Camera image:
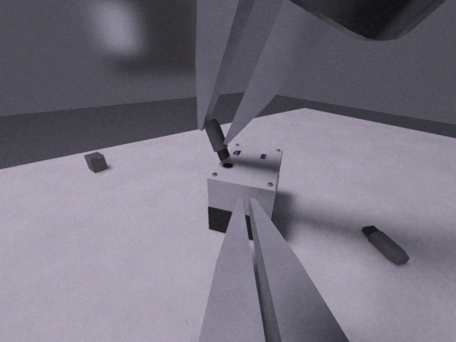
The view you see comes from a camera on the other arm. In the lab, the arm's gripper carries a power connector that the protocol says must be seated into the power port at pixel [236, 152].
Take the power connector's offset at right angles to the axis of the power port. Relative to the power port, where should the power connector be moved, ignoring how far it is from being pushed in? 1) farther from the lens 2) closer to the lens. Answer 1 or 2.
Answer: 1
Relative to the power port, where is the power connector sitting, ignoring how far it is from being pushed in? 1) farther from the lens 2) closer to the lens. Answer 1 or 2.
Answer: 2
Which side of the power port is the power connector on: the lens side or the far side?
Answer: the lens side
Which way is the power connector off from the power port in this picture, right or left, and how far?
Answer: Left, 12.9 mm
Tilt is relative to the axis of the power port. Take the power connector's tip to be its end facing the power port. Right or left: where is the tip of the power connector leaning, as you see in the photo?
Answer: right
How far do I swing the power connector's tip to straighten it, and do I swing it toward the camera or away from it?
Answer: 17°, away from the camera
